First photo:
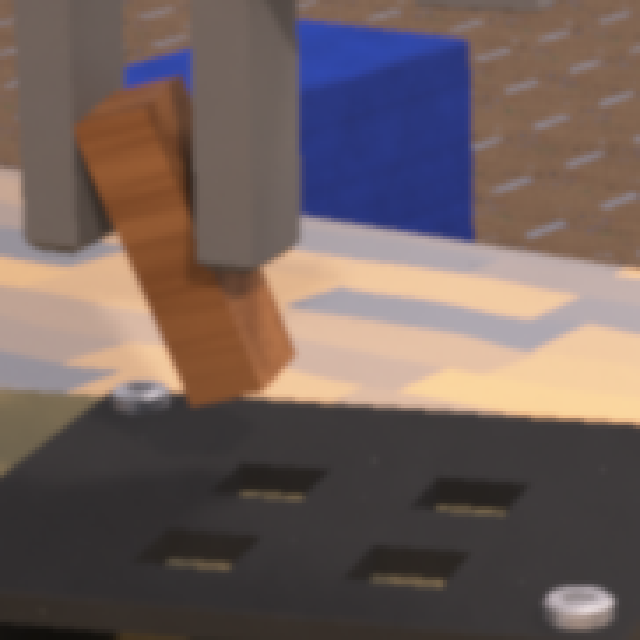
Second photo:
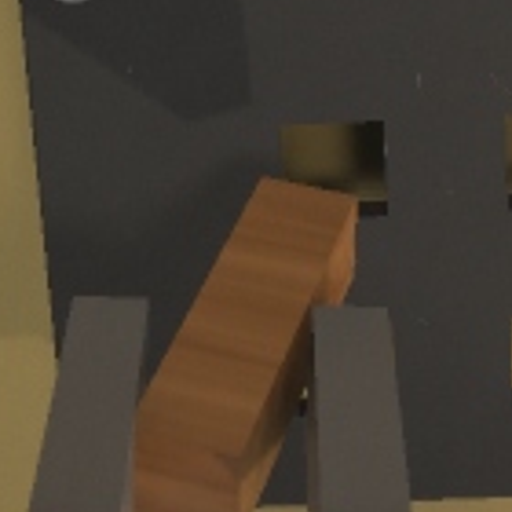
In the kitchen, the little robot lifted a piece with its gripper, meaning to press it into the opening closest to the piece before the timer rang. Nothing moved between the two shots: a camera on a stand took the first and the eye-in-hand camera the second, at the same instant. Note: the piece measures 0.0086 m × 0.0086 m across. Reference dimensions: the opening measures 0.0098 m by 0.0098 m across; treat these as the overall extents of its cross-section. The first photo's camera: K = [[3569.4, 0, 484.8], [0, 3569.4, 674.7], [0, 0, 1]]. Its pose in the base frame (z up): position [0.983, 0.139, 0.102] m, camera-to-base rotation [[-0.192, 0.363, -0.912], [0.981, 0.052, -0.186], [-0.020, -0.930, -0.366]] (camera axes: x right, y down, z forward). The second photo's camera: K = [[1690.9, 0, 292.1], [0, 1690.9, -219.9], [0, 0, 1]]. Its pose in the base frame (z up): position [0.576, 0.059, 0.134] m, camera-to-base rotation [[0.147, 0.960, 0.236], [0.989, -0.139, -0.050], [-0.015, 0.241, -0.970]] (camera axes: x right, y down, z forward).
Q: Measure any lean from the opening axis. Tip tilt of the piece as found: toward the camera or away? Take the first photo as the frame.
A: As found, the tip is tilted 1.9° away from the camera.
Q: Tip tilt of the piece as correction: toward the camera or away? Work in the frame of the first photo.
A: As correction, the tip should be tilted 1.9° toward the camera.
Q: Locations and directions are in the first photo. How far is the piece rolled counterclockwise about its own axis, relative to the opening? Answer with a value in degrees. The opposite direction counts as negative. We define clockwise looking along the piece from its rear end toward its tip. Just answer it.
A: -6.1
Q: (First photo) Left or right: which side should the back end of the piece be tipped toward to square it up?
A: Right
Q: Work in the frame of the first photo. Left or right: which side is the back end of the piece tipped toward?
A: Left
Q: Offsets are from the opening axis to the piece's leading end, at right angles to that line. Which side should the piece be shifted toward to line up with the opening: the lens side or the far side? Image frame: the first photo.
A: the lens side
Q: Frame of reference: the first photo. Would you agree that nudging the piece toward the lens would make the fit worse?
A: No
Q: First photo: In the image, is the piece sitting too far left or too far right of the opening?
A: Left
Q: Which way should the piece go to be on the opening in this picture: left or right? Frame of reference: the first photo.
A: right
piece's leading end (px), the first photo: (244, 380)
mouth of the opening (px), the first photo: (270, 480)
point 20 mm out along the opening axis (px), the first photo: (262, 289)
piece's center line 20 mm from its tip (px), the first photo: (168, 201)
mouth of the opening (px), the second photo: (333, 171)
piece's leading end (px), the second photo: (308, 226)
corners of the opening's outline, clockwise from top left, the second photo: (278, 125), (383, 120), (388, 216), (284, 220)
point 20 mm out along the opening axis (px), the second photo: (336, 283)
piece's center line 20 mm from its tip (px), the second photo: (232, 383)
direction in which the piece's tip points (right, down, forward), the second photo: [0.30, -0.38, 0.87]
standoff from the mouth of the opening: 10.4 mm
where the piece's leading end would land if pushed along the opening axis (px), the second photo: (308, 171)
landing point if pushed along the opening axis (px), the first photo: (249, 479)
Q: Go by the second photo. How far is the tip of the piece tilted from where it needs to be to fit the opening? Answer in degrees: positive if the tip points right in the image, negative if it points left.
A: +16.8°
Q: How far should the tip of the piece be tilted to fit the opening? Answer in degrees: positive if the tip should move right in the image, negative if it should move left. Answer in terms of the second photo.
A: -16.8°
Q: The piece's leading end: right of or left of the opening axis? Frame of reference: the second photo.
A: left
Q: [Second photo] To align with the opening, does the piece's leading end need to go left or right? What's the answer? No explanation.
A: right
